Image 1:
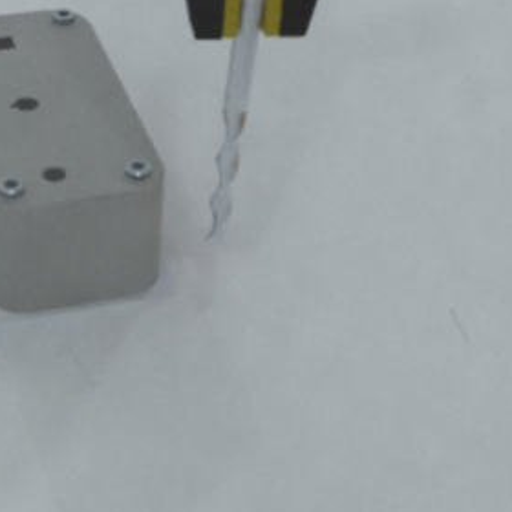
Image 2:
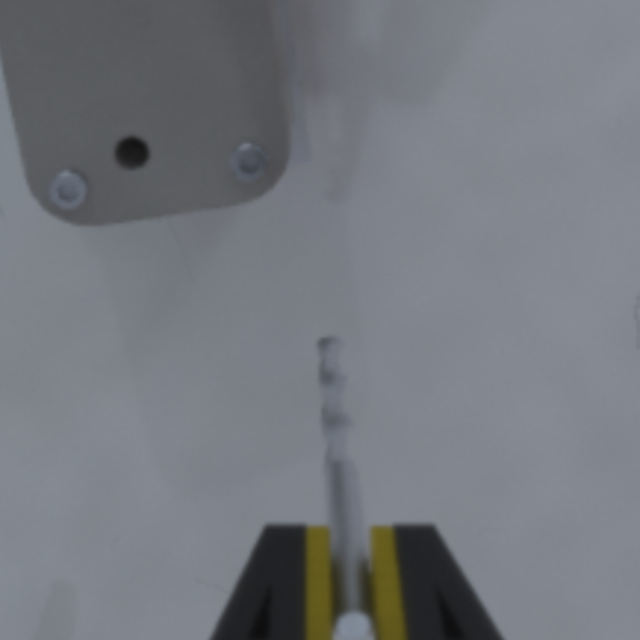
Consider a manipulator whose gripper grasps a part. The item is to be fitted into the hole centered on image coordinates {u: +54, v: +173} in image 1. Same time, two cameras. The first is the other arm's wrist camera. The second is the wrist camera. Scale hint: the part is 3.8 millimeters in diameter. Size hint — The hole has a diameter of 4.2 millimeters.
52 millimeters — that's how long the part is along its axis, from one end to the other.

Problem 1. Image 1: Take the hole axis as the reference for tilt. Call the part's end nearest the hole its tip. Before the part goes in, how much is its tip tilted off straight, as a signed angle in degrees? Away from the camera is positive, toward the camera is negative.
+7°

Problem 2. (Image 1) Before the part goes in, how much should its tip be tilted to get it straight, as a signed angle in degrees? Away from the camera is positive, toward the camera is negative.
-7°

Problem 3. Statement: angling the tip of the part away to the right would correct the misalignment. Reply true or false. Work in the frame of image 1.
true

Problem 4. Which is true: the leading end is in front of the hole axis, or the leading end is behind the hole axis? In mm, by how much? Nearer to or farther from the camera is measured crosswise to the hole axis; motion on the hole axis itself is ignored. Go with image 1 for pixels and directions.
In front, 20.6 mm

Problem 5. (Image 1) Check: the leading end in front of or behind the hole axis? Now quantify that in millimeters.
In front, 20.6 mm
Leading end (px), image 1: x=215, y=240
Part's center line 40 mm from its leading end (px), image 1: x=244, y=48
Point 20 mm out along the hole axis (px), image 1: x=53, y=77
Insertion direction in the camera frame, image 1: [-0.05, 0.81, 0.58]
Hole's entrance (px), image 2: x=131, y=154
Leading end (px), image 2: x=330, y=342
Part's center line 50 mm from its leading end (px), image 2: x=352, y=608
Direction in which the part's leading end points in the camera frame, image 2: [-0.02, -0.32, 0.95]
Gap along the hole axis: 2.2 mm
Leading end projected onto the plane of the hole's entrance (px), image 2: x=330, y=336
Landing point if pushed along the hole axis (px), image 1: x=214, y=250

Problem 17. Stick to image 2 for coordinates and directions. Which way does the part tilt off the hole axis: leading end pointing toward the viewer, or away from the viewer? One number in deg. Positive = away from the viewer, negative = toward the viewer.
-7

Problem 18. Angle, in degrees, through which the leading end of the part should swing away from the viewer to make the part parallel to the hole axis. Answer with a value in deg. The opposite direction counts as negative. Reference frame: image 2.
+7

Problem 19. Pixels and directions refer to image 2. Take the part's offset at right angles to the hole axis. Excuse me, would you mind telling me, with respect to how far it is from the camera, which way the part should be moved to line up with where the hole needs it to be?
Nearer the camera

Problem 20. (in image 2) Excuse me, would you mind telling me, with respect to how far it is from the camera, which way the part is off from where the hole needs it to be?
Too far from the camera
